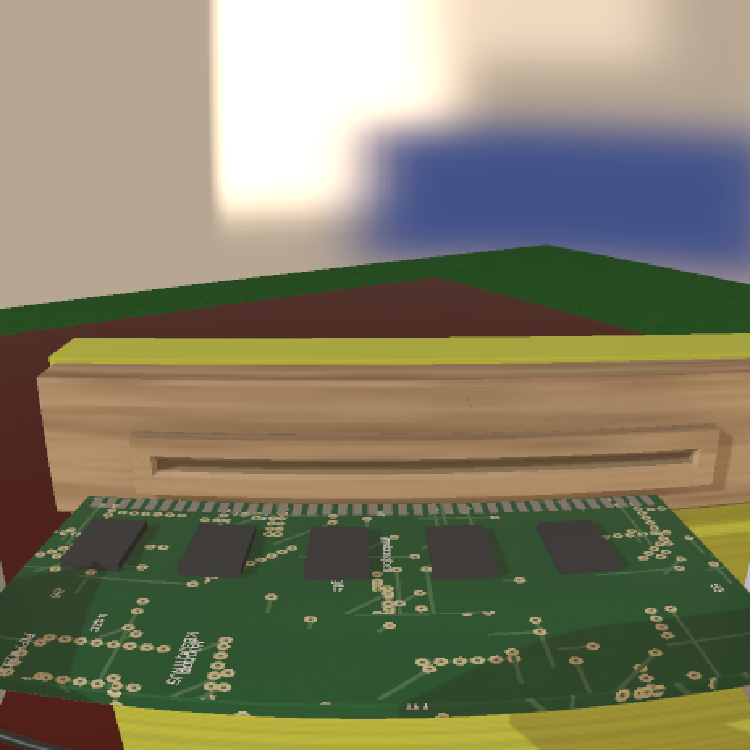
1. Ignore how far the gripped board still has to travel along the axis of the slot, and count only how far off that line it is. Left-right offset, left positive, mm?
8.6 mm
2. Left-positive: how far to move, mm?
-8.6 mm
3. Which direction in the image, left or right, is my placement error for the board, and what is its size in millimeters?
Left, 8.6 mm
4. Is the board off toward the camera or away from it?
away
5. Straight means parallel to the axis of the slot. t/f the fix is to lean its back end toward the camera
false
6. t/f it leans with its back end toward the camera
true
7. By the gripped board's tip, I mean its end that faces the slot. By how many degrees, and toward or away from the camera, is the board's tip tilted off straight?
5 degrees, away from the camera.
